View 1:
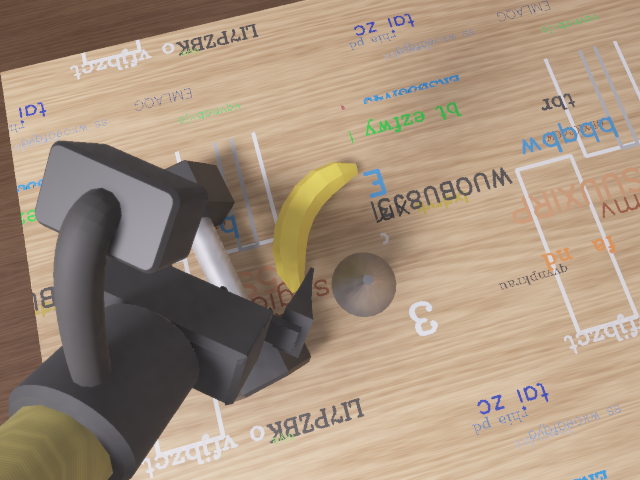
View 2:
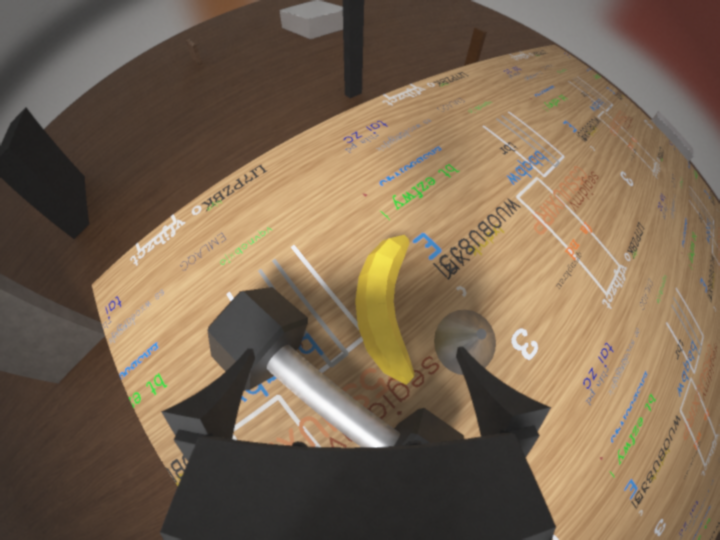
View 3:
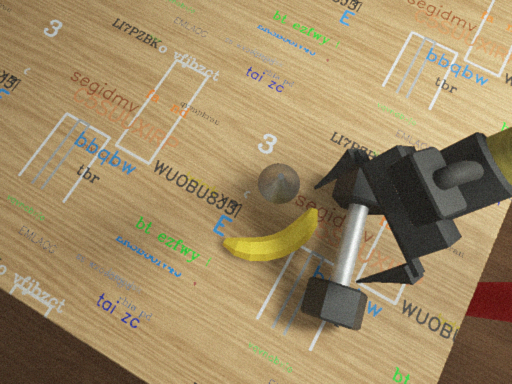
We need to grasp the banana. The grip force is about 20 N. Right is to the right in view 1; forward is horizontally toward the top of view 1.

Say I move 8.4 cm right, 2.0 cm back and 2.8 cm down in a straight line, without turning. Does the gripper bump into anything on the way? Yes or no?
No
